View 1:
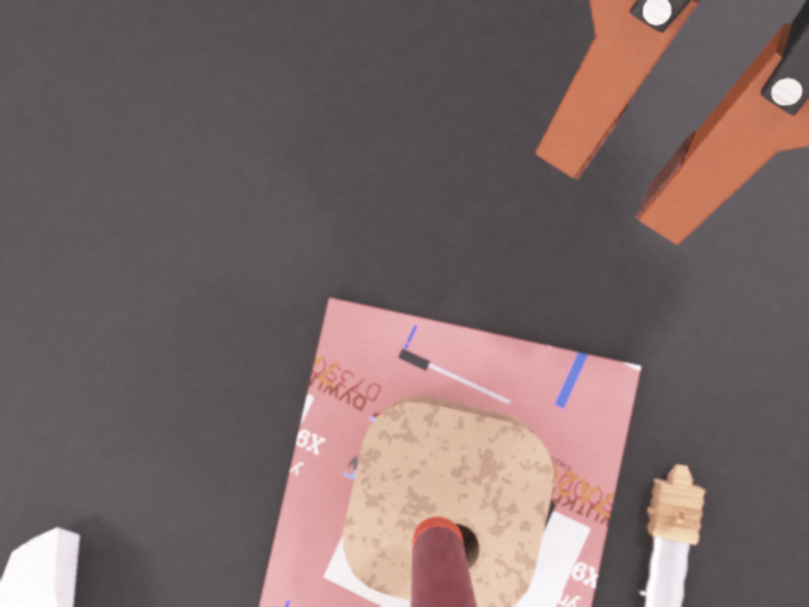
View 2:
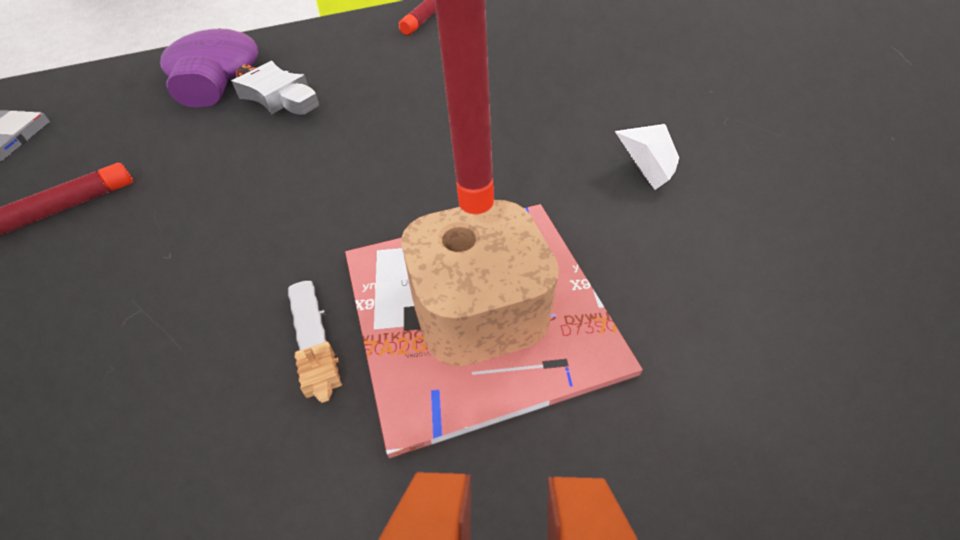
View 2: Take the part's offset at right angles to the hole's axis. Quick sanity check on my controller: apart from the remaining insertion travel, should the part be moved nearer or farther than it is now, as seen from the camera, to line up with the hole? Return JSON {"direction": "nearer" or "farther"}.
{"direction": "farther"}

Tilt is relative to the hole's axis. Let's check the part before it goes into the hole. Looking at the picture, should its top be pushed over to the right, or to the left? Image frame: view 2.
Right

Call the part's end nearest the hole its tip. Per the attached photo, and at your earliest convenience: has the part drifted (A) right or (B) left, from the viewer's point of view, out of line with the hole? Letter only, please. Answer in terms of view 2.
A

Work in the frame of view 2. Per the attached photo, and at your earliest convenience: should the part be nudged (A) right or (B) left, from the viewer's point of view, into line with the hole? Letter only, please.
B
